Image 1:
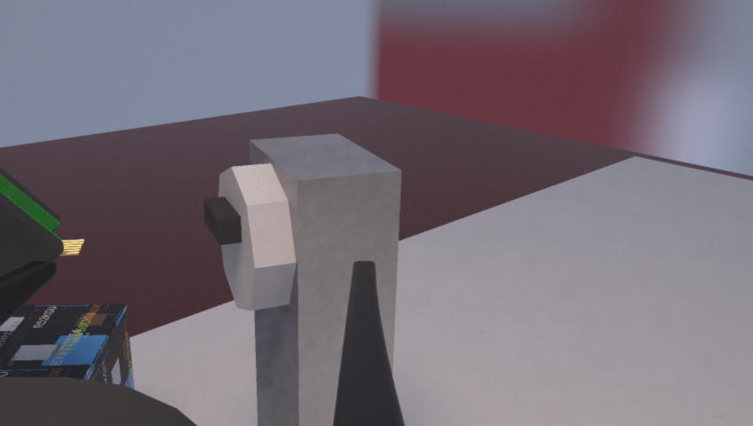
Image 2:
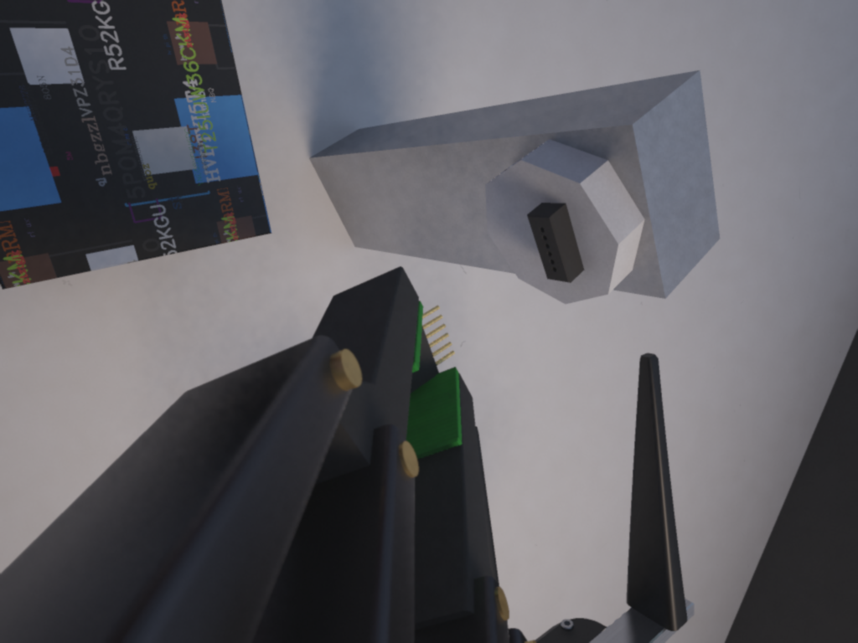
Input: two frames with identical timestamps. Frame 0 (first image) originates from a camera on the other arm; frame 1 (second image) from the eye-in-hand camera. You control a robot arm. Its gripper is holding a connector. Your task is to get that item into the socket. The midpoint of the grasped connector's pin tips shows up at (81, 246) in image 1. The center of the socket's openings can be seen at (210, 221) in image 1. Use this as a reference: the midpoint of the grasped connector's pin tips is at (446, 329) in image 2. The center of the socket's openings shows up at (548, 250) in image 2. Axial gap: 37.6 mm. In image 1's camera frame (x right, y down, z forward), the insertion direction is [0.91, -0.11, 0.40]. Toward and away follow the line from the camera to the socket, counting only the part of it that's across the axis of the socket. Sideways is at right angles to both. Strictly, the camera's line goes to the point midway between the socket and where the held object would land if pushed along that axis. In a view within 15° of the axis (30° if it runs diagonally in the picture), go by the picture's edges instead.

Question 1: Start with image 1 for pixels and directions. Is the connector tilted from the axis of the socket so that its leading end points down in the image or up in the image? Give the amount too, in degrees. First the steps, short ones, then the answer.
Leading end at (81, 246)
10 mm back along its center line: (43, 248)
If it were straight, that would be at (43, 251)
The difference has a component of 2.5 px up in the image
At about 3.51 px/mm, that's 2.5 / 3.51 = 0.7 mm
Its tail end leans asin(0.7 / 10) = 4° that way, so its leading end points down in the image
=> 4° down

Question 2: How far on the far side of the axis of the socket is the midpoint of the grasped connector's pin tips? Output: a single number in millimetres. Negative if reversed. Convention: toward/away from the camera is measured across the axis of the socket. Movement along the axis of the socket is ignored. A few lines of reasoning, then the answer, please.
Image 1: leading end at (81, 246), socket at (210, 221)
Image 2: leading end at (446, 329), socket at (548, 250)
Let g be the gap along the axis, d the offset away from image 1's camera, and s the offset downward in image 1
s ≈ 3.0 mm
In image 1 it looks 37.1 mm out along the axis: 0.98 g + 0.18 d = 37.1
In image 2 it looks -1.8 mm across the axis (down is positive): -0.97 d - 0.26 s = -1.8
Solving: g = 37.7 mm, d = 1.1 mm
=> 1.1

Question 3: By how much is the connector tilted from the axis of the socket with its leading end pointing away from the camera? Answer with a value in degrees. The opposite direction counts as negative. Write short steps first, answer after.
If it were straight, the connector would be seen about 89° from end-on
It's seen about 98° from end-on
Its tail end leans 98 - 89 = 9° away from the camera, so its leading end points toward the camera
=> -9

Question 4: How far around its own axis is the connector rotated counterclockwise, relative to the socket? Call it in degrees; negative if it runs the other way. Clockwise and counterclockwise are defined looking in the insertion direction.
5
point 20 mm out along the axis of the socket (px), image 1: (143, 229)
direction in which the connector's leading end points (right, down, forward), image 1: [0.96, -0.05, 0.26]
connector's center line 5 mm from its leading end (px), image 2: (431, 339)
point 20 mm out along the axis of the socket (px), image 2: (500, 291)
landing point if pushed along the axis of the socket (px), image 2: (539, 249)
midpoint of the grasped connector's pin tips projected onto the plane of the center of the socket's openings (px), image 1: (211, 230)

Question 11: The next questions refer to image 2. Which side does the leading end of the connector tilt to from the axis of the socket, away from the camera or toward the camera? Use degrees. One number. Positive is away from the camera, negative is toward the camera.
6

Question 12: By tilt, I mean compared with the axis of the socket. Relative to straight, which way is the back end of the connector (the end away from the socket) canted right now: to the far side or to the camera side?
Camera side
